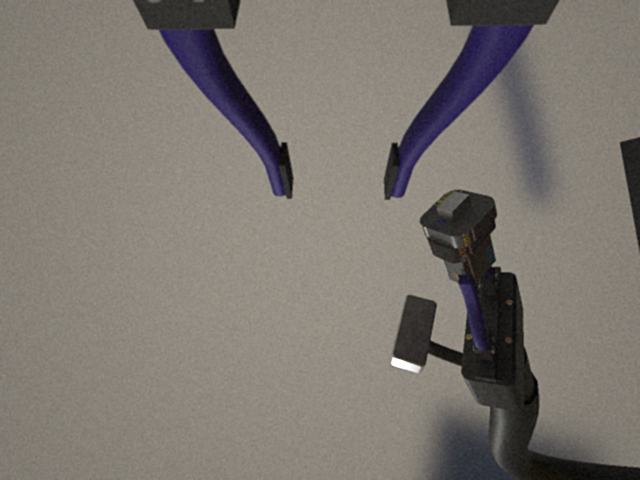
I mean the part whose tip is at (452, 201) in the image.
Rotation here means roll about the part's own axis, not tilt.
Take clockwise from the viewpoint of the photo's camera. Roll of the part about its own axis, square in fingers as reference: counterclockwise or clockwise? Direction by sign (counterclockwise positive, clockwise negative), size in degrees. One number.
-30

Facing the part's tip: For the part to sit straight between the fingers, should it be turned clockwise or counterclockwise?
Counterclockwise
